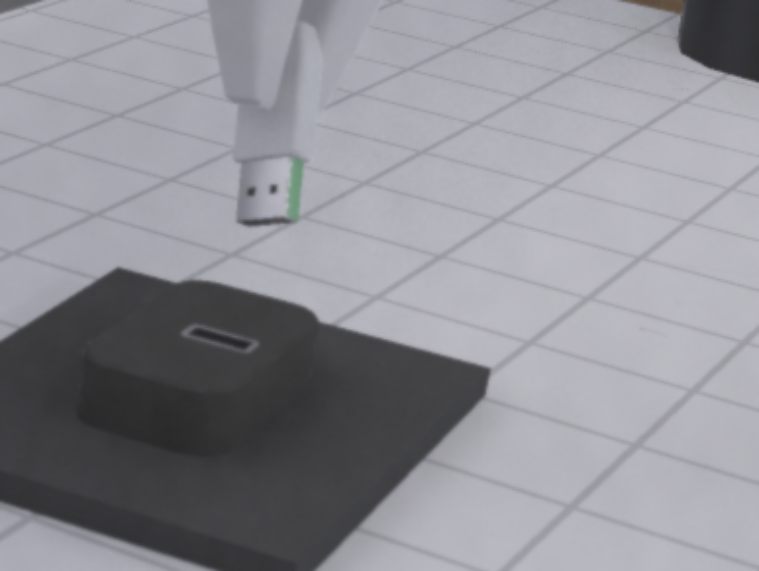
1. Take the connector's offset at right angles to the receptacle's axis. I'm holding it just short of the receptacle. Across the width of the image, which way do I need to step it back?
To the left.
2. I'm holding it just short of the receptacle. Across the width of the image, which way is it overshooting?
To the right.
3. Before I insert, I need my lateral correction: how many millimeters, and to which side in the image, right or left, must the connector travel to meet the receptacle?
6 mm, left
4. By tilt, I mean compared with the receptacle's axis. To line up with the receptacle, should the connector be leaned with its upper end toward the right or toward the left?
Its upper end should be leaned toward the right.
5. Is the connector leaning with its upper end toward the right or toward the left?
Its upper end is leaning toward the left.
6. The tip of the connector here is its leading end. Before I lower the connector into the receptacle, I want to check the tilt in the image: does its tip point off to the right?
Yes
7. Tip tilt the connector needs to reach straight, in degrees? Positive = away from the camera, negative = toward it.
+32°
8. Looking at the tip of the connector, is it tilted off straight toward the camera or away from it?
Toward
